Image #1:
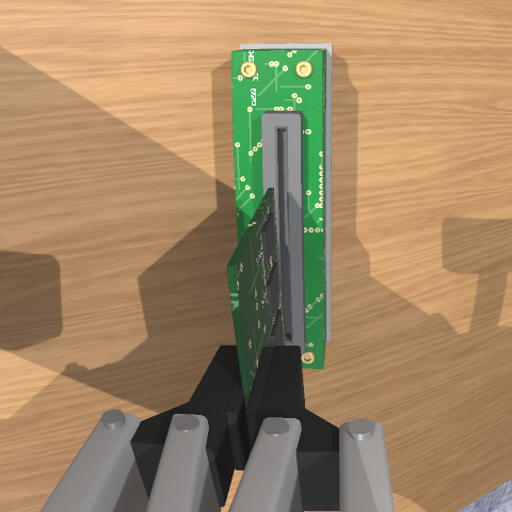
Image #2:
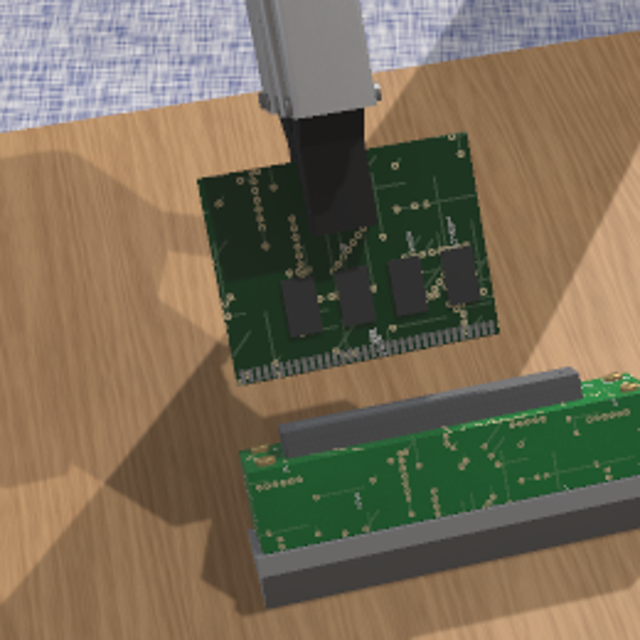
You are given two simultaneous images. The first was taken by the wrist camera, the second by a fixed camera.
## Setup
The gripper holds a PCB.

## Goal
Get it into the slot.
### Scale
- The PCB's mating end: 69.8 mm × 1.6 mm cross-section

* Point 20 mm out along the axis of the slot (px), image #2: [416, 324]
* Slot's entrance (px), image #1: [283, 243]

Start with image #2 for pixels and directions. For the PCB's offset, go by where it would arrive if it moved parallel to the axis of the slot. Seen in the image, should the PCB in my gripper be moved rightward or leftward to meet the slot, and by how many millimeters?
Rightward, 13 mm
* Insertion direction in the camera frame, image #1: [0.00, -0.28, 0.96]
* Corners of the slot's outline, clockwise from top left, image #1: [276, 130], [285, 130], [290, 341], [283, 341]
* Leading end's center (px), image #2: [370, 359]
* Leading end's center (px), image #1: [279, 302]
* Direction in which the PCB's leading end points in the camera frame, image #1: [0.00, -0.28, 0.96]
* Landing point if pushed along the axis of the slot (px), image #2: [379, 408]
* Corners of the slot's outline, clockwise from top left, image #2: [297, 424], [556, 372], [558, 374], [298, 426]
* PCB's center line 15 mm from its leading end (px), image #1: [273, 327]
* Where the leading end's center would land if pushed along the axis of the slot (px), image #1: [284, 283]
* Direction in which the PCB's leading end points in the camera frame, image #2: [0.15, 0.96, 0.24]

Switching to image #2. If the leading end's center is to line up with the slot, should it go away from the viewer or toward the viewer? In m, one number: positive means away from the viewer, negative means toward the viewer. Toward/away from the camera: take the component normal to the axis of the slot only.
0.002

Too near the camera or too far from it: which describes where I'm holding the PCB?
Too near the camera.
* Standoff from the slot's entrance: 0.013 m
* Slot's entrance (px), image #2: [429, 398]

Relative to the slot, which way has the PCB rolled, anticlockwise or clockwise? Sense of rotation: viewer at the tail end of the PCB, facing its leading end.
Anticlockwise

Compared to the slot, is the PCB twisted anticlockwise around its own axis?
Yes
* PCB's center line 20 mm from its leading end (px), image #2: [356, 284]
